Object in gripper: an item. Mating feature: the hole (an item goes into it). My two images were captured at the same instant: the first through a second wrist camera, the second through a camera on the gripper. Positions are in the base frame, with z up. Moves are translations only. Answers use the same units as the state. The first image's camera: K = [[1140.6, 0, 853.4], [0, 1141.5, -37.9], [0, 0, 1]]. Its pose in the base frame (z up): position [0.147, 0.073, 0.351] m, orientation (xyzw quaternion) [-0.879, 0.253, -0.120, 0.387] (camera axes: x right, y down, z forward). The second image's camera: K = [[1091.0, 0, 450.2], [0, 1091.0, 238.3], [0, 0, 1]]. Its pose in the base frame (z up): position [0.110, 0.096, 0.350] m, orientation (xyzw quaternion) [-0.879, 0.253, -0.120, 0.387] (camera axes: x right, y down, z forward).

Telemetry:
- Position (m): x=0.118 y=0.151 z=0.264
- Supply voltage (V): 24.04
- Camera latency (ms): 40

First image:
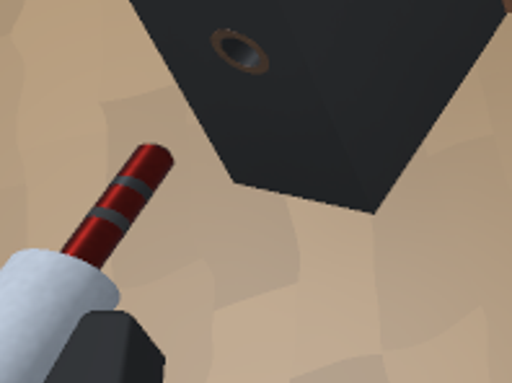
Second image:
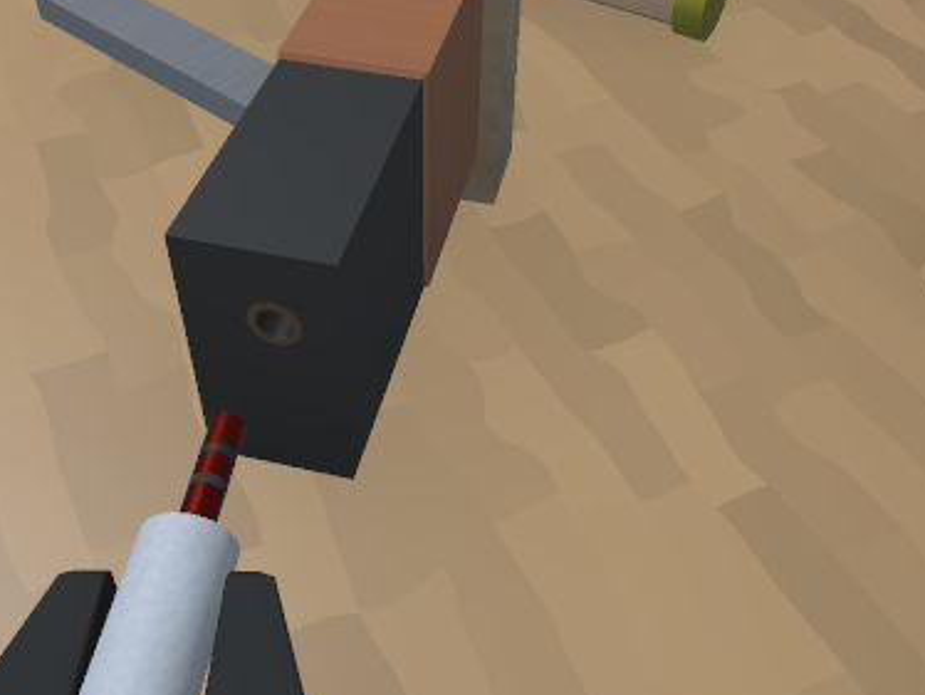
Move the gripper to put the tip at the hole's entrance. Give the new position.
x=0.127 y=0.160 z=0.265
